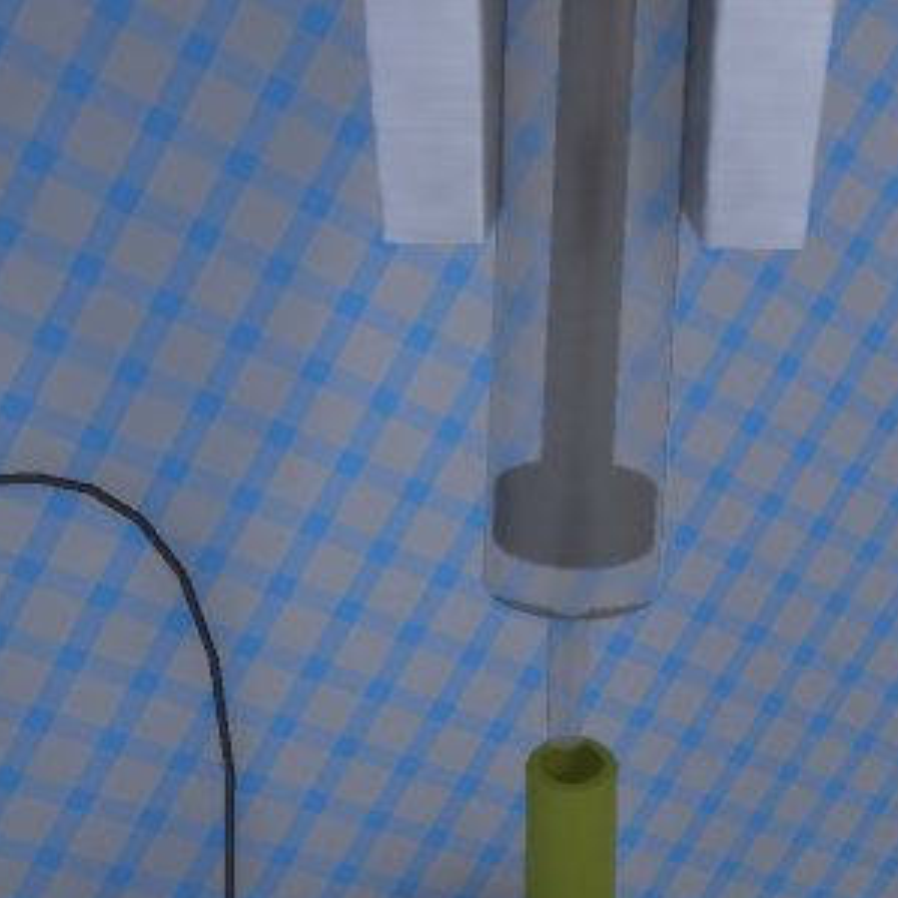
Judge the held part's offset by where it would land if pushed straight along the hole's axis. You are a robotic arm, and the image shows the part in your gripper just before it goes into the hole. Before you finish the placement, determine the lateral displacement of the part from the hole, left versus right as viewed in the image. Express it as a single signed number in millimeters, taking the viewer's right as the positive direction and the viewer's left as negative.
-1 mm
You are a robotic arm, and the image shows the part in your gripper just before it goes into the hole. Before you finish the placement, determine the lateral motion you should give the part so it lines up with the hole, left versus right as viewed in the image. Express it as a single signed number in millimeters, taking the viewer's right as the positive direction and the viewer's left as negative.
+1 mm
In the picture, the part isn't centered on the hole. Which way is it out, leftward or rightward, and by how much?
Leftward, 1 mm
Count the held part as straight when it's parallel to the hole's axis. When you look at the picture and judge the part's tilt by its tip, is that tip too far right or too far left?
The tip is too far left.
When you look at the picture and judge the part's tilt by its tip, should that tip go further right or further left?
The tip should go further right.
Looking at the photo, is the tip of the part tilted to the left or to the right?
To the left.
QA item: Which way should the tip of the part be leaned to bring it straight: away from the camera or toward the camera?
The tip should be leaned 1.8° away from the camera.
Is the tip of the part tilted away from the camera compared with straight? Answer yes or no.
no
